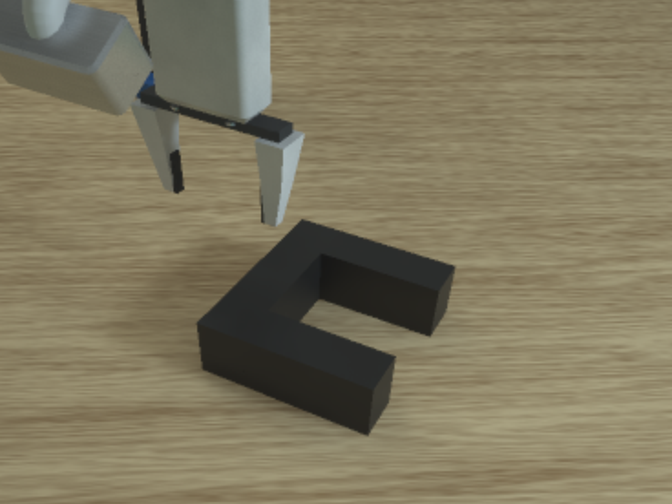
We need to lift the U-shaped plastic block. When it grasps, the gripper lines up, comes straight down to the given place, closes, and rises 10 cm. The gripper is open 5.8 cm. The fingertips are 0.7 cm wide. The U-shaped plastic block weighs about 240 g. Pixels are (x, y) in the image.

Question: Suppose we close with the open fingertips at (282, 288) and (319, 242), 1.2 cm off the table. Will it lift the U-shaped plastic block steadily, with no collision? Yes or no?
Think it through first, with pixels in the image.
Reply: Way in: a finger hits the U-shaped plastic block at (286, 260).
Answer: No
